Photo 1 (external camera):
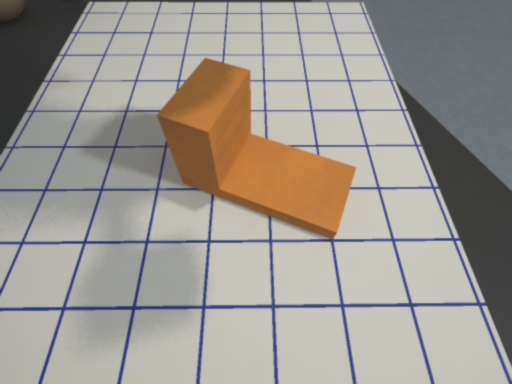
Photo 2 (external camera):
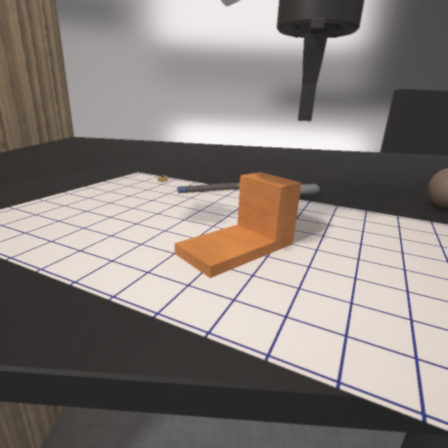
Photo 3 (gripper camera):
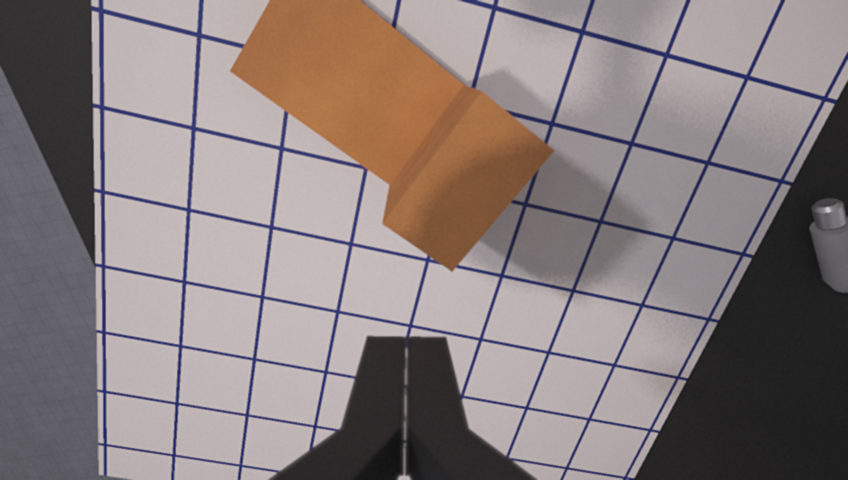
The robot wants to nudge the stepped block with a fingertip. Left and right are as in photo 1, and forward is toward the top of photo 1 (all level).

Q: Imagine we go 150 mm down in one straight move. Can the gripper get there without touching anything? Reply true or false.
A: false
